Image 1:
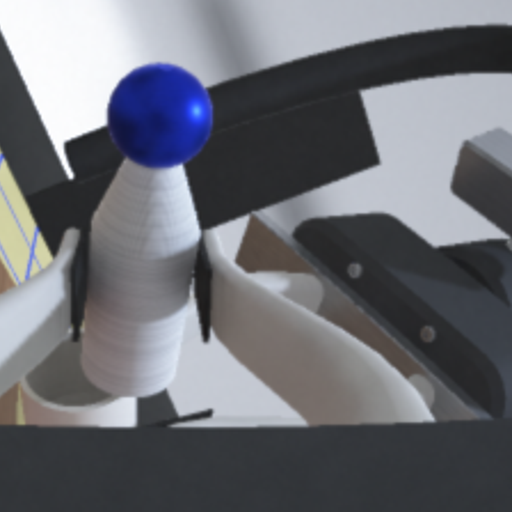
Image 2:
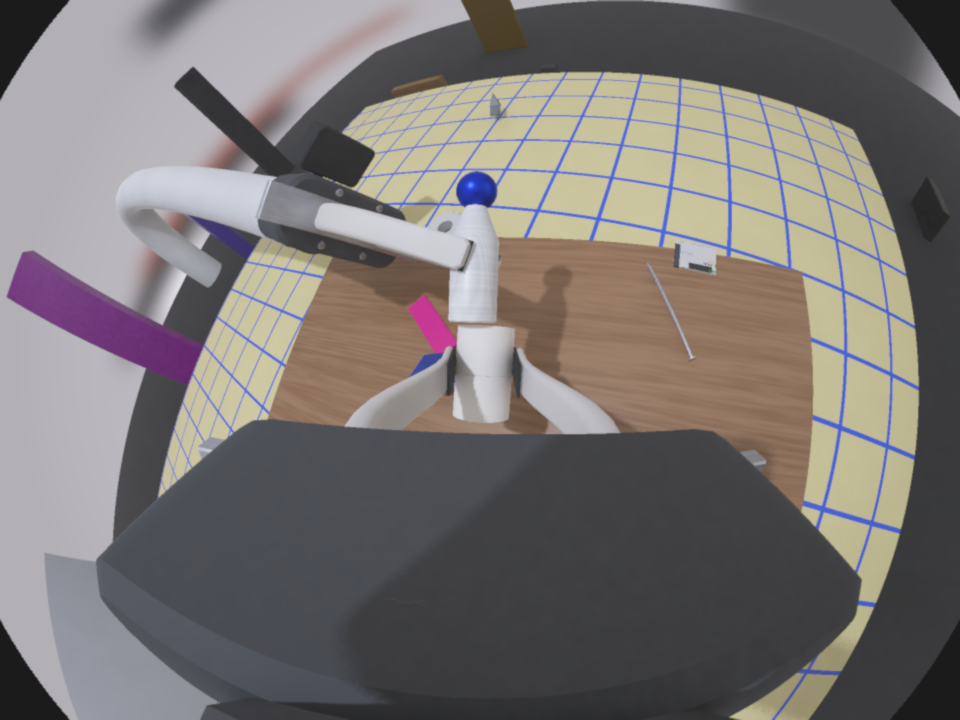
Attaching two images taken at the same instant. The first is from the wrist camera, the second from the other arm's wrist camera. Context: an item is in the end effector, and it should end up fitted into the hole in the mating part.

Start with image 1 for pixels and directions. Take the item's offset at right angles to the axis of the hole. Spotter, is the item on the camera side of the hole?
Yes
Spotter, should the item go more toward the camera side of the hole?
No
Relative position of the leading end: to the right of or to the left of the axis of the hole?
right
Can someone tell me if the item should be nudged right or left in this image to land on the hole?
It should be nudged left.
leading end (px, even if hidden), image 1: (128, 365)
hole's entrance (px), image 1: (76, 367)
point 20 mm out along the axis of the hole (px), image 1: (72, 299)
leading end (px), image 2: (472, 321)
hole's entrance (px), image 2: (486, 327)
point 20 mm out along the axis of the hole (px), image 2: (489, 285)
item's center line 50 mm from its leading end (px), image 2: (476, 212)
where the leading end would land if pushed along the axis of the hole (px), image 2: (472, 325)
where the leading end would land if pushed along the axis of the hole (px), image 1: (128, 369)
